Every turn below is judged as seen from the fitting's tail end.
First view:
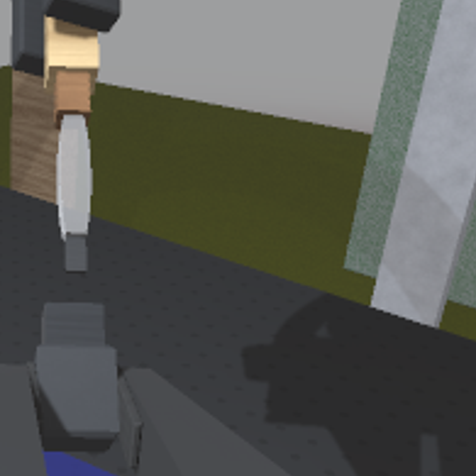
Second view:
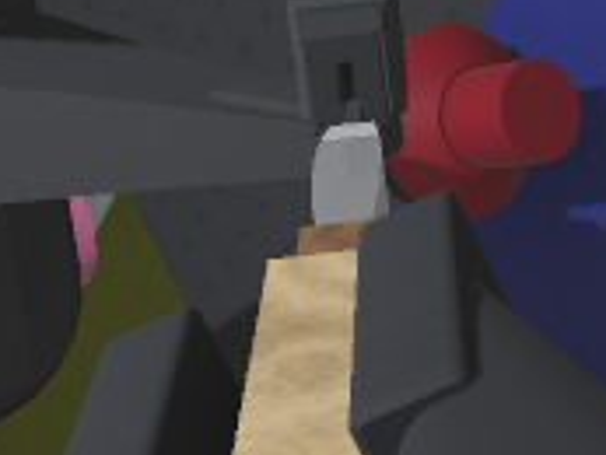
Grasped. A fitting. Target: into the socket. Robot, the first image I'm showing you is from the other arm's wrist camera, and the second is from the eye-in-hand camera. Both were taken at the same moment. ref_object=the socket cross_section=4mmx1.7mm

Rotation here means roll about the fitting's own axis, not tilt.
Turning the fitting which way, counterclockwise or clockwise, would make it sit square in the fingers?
Counterclockwise

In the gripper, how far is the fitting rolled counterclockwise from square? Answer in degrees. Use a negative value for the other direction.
-19
